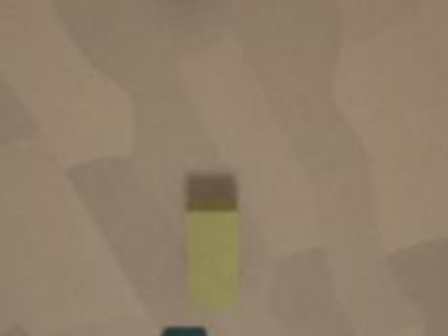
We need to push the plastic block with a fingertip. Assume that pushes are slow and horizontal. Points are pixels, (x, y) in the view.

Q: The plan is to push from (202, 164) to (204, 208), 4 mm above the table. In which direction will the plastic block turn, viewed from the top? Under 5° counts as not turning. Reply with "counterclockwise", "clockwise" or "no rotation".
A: no rotation
